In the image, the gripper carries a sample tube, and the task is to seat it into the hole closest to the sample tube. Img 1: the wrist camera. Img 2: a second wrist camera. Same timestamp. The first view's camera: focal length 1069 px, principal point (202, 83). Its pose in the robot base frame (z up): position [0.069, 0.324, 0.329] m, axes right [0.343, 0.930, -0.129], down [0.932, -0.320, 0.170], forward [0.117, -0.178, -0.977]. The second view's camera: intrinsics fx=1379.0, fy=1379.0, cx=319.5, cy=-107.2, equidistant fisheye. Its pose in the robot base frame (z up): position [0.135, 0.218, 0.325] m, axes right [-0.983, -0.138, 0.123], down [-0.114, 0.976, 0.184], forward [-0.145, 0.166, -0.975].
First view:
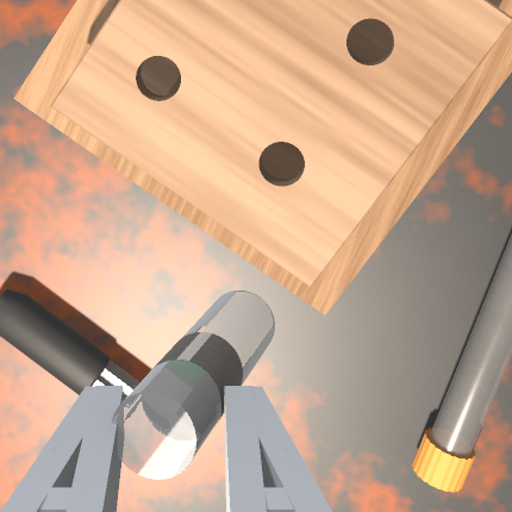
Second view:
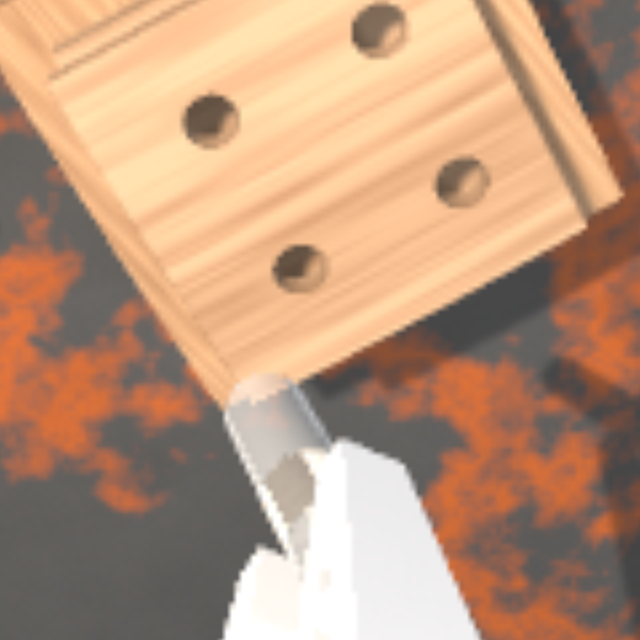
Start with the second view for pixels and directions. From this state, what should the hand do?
Tilt the sample tube's tail end 9 deg left and 4 deg to the far side, pivoting on its leading end. Shift the sample tube 0.9 mm left and 0.7 mm to the near side. Then push it straight in.
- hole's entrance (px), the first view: (281, 164)
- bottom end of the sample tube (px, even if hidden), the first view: (243, 321)
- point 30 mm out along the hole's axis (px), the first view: (272, 204)
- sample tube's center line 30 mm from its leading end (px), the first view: (174, 409)
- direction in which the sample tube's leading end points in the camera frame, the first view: [0.27, -0.09, 0.96]
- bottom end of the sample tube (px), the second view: (263, 407)
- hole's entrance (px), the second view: (211, 121)
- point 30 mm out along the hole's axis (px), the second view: (221, 193)
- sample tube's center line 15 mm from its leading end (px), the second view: (298, 473)
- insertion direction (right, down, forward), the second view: [-0.12, -0.18, 0.98]
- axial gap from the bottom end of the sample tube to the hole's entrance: 87.3 mm
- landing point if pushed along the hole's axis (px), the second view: (217, 124)
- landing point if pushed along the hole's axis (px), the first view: (281, 158)
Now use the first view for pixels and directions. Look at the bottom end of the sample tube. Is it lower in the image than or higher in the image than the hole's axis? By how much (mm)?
higher, 1.1 mm
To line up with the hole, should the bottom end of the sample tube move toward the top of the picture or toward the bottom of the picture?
down
